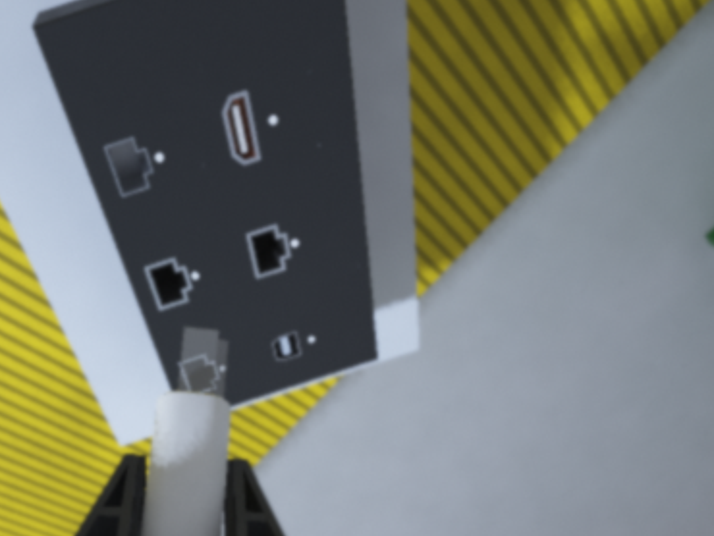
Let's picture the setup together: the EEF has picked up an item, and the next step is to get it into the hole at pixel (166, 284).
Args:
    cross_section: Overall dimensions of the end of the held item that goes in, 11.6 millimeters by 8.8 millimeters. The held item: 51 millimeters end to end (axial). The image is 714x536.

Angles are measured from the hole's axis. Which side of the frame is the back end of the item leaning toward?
Left
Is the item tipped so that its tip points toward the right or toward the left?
Its tip points toward the right.
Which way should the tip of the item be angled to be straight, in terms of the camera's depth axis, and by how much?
Away from the camera, 27.5°
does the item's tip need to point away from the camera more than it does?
yes
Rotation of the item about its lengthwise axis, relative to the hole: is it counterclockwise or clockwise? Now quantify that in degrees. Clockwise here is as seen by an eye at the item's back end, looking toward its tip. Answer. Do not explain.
Clockwise, 17.6°
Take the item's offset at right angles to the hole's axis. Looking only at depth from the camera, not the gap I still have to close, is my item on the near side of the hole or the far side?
It's on the near side.
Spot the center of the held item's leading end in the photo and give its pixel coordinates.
(200, 343)
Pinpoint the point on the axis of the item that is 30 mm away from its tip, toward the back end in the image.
(186, 485)
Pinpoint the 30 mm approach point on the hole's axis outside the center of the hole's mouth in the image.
(180, 333)
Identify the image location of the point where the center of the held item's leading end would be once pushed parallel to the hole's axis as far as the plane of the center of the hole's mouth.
(163, 233)
